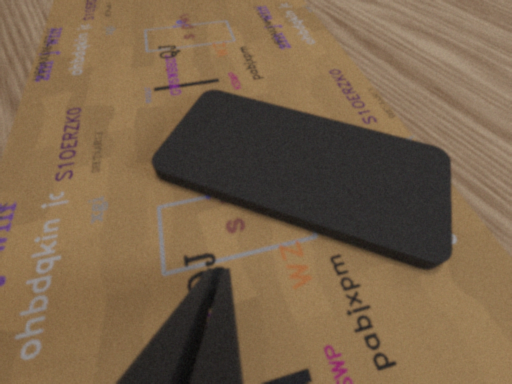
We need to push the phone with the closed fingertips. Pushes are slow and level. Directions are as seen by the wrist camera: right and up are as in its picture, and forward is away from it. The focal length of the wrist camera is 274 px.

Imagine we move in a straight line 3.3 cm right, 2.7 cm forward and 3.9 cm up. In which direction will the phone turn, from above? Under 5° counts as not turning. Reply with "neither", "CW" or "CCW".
neither

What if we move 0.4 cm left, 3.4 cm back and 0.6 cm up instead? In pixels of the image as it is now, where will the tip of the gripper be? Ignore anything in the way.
(190, 288)

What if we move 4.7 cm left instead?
(107, 274)
